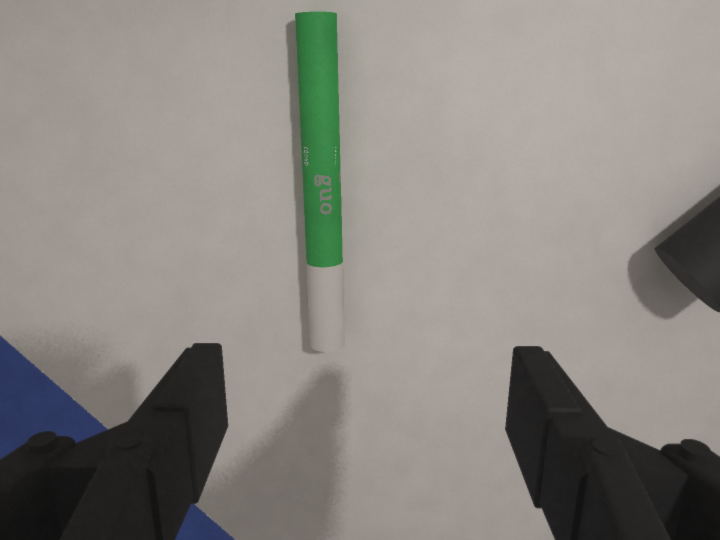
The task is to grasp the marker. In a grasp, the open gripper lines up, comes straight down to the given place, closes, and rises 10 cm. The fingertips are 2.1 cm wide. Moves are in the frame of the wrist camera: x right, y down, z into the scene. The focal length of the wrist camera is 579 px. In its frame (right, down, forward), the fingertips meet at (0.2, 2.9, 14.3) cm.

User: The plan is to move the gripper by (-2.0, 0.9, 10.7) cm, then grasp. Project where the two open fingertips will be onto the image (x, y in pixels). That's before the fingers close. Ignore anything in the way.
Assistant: (236, 357) and (398, 358)

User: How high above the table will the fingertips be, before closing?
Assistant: 2.5 cm

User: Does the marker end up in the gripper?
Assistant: No.

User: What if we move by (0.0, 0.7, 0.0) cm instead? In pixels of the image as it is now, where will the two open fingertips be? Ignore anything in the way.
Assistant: (225, 414) and (508, 417)
